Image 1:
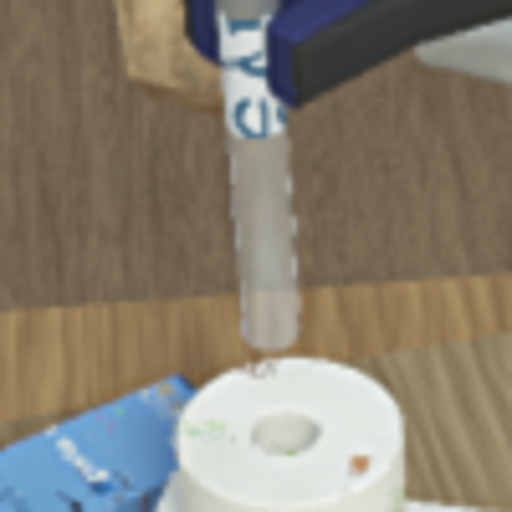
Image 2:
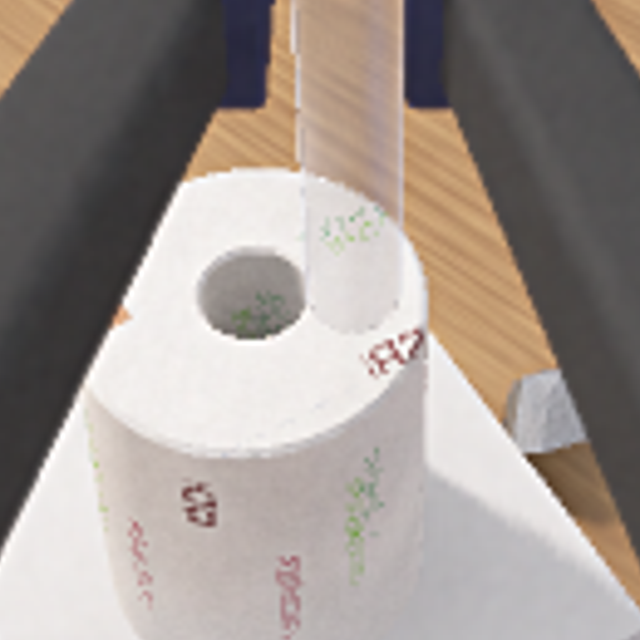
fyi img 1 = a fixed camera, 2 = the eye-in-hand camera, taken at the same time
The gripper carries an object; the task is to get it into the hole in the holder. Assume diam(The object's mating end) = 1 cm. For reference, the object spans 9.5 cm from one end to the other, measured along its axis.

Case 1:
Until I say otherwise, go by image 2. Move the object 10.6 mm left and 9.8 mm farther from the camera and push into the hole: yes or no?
Yes. It's already straight, so go ahead.
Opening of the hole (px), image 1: (284, 430)
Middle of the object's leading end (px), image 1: (272, 334)
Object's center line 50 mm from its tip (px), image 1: (255, 106)
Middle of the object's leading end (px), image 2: (353, 297)
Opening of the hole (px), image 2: (254, 291)
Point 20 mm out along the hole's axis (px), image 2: (245, 168)
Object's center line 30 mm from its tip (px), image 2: (348, 91)
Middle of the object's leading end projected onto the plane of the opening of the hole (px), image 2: (354, 358)
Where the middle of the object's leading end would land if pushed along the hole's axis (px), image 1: (275, 378)
